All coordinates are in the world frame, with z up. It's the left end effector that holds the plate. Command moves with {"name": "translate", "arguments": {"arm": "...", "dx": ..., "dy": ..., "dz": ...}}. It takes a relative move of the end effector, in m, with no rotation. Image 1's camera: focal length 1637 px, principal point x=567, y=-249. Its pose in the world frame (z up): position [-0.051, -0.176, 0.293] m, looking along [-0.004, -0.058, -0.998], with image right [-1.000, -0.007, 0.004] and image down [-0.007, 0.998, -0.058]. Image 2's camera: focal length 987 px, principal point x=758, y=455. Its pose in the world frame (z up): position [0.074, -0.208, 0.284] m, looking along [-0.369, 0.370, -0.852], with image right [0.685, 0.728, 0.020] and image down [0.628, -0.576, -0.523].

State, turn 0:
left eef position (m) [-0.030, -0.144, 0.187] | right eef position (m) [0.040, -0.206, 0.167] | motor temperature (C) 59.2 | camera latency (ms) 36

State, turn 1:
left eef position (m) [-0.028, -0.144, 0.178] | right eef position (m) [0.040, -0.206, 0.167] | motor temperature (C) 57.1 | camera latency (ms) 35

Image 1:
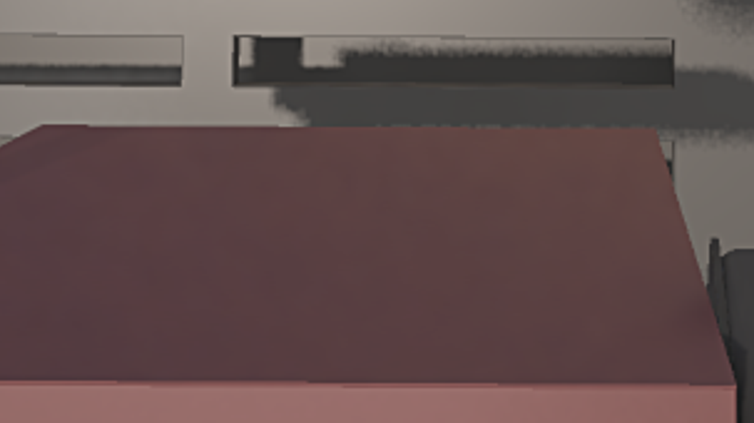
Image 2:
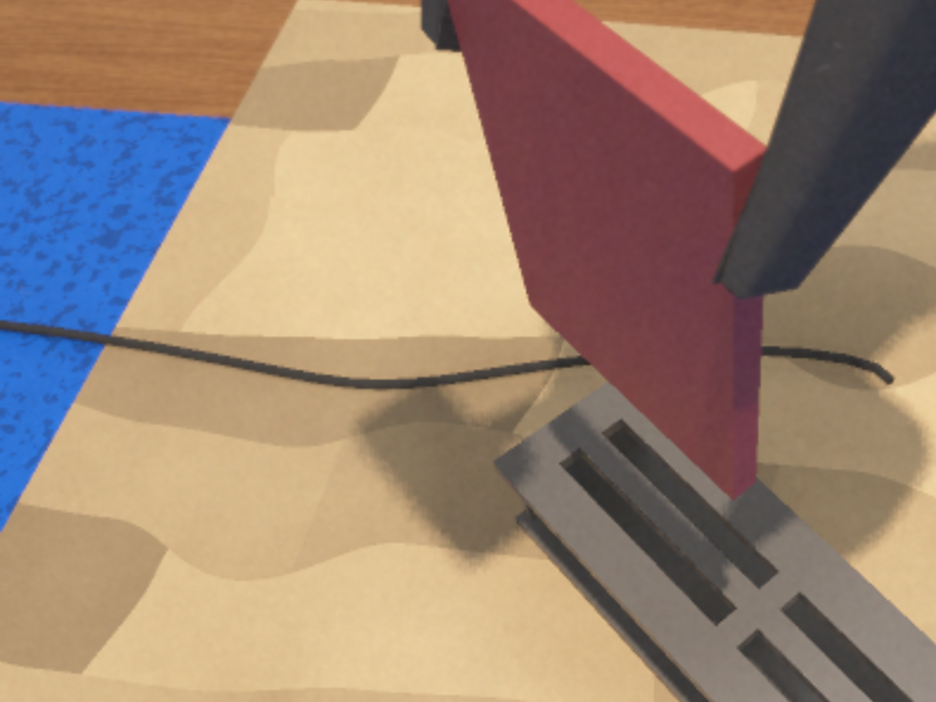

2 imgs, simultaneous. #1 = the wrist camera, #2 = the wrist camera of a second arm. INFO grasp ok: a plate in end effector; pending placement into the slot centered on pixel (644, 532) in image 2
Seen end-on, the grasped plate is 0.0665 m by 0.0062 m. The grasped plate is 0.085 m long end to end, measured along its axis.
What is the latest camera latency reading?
35 ms
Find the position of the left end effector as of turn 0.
[-0.030, -0.144, 0.187]
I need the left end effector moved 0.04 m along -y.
{"name": "translate", "arguments": {"arm": "left", "dx": 0.000, "dy": -0.040, "dz": 0.000}}
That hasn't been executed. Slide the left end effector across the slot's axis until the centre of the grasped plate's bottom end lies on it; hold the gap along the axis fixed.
{"name": "translate", "arguments": {"arm": "left", "dx": -0.007, "dy": 0.000, "dz": 0.000}}
